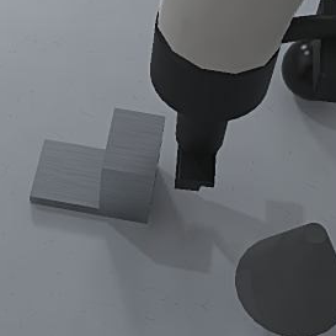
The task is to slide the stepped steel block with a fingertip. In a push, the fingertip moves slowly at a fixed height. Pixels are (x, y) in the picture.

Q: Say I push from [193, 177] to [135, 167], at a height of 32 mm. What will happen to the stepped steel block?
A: It slides along with almost no turn.
